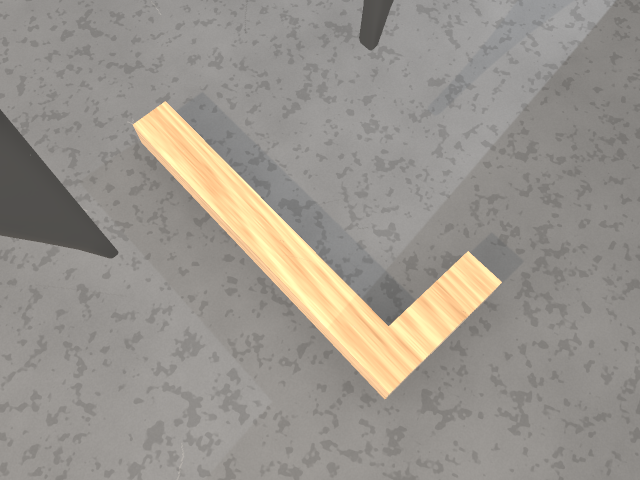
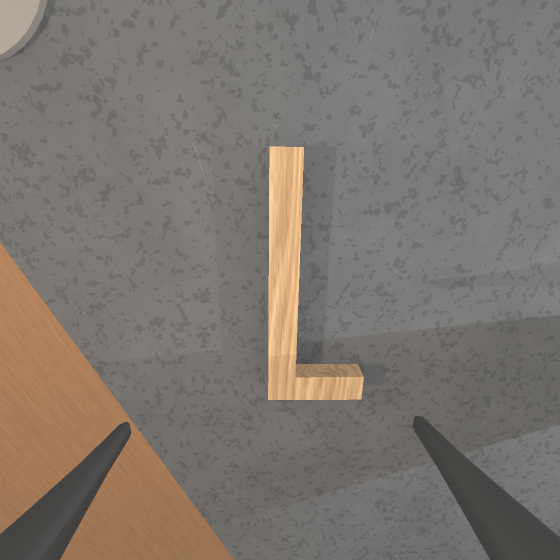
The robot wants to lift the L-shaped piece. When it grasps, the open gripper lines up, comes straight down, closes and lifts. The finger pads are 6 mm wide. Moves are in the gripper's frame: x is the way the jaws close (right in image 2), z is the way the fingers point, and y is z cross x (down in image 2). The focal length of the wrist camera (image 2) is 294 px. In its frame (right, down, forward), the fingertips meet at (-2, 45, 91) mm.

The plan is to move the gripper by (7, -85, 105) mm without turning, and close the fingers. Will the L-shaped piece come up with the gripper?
Yes

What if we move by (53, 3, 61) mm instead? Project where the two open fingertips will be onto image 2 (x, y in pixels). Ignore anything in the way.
(292, 337) and (460, 334)
